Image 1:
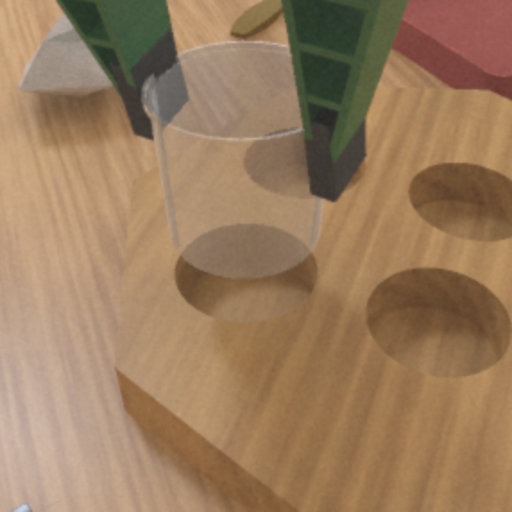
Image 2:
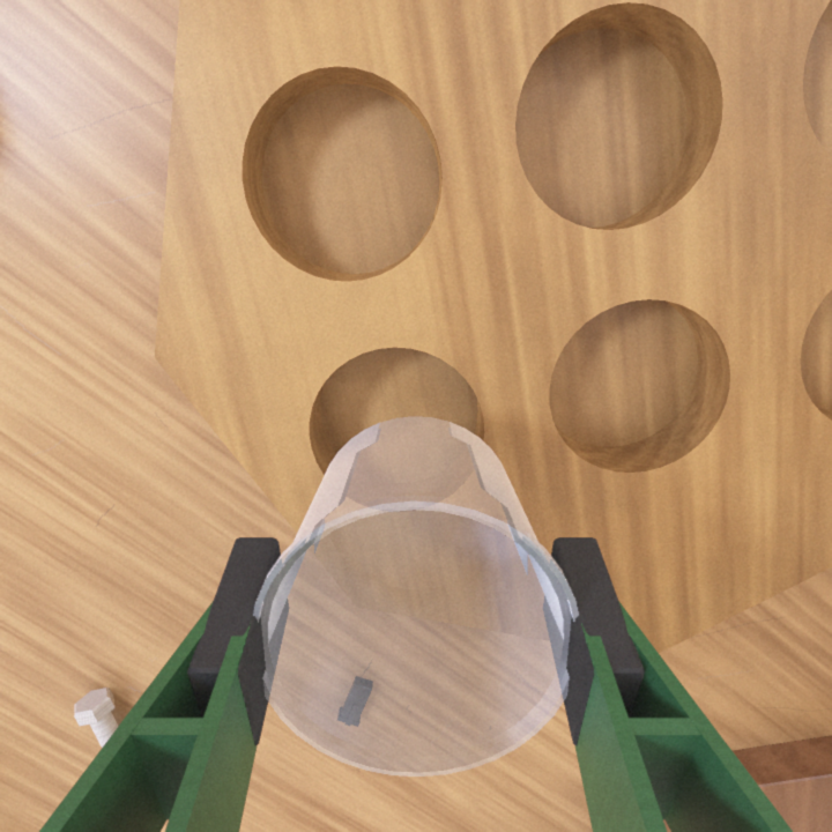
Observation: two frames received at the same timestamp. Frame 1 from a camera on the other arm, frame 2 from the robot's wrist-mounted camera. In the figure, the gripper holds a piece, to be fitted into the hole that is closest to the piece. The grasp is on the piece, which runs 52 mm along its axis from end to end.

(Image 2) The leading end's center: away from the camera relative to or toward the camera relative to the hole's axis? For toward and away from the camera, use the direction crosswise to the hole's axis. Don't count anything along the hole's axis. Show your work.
Image 2: leading end at (415, 507), hole at (396, 433)
Image 1: leading end at (245, 226), hole at (246, 269)
Let g be the gap along the axis, d the offset away from image 2's camera, and s the offset to the right in image 2
s ≈ 6.0 mm
In image 2 it looks 17.7 mm out along the axis: 0.35 g + 0.94 d - 0.05 s = 17.7
In image 1 it looks 13.7 mm out along the axis: 0.72 g - 0.57 d - 0.39 s = 13.7
Solving: g = 28.9 mm, d = 8.4 mm
Answer: away

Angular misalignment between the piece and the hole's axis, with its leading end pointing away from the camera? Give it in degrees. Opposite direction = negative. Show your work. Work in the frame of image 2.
If it were straight, the piece would be seen about 27° from end-on
It's seen about 27° from end-on
Its tail end leans 27 - 27 = 0°
Answer: 0

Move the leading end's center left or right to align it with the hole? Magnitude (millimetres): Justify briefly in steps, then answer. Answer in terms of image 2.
Leading end at (415, 507), hole at (396, 433)
Gap along the axis ≈ 28.9 mm
Pushed straight in, it lands at (416, 462)
Its miss has a component of 20.8 px right
Scale that way ≈ 3.46 px/mm
Offset = 20.8 / 3.46 = 6.0 mm
Answer: left, 6.0 mm

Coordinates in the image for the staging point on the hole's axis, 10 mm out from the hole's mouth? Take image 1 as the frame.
(245, 248)

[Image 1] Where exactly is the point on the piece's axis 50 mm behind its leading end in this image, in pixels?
(242, 90)

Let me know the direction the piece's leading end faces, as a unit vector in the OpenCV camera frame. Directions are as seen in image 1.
[0.01, 0.61, 0.79]

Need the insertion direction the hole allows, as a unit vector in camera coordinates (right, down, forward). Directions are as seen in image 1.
[0.02, 0.61, 0.79]

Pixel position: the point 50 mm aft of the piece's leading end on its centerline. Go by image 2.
(415, 644)

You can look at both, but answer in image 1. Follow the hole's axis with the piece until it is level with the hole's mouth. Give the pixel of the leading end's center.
(246, 290)
